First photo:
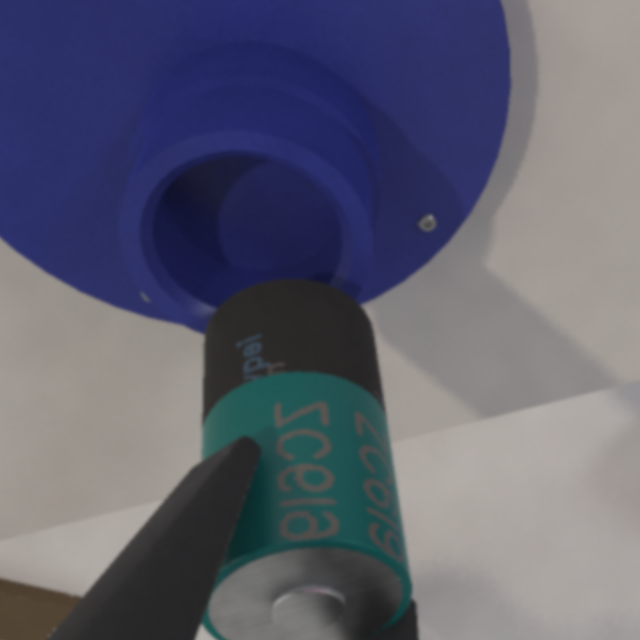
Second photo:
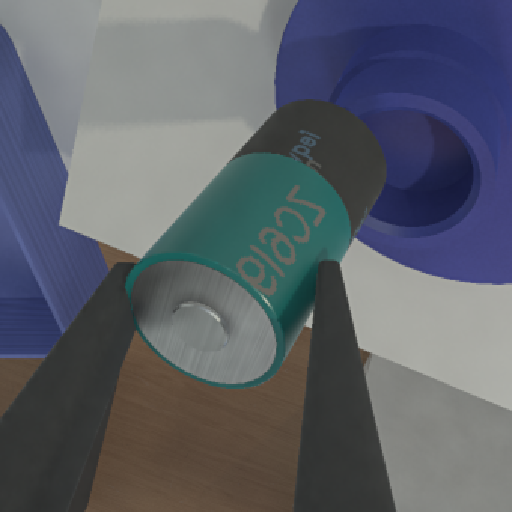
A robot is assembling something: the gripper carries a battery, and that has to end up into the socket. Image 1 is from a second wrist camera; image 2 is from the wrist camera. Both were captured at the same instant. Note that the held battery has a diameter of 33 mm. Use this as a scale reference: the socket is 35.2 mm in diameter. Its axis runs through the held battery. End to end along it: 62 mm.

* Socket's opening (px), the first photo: [248, 245]
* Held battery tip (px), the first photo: [290, 342]
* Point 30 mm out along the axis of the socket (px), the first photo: [235, 339]
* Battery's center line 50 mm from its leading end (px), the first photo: [304, 547]
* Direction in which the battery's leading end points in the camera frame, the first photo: [-0.20, -0.70, 0.68]
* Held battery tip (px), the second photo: [323, 158]
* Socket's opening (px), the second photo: [403, 175]
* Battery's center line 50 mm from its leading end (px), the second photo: [229, 287]
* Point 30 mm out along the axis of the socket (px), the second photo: [381, 248]
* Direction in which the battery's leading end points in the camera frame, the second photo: [0.29, -0.50, 0.82]
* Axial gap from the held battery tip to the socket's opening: 5.4 mm
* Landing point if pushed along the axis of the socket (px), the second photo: [328, 147]
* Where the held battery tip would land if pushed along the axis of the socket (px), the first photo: [292, 326]
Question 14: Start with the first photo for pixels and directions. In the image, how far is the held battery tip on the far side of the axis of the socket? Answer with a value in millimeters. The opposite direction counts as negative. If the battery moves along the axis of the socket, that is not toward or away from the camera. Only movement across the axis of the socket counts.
17.6
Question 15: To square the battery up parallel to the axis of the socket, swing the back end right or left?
Left
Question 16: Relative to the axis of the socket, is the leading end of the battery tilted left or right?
Left
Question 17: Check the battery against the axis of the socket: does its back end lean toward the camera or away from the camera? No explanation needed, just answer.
Away
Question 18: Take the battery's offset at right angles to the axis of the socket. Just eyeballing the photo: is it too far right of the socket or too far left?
It's too far right.
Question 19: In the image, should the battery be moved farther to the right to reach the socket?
No
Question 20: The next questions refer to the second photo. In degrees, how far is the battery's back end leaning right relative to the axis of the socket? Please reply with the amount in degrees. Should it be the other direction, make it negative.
-7
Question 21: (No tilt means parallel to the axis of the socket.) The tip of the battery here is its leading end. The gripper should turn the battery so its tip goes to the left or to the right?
So the tip goes to the left.
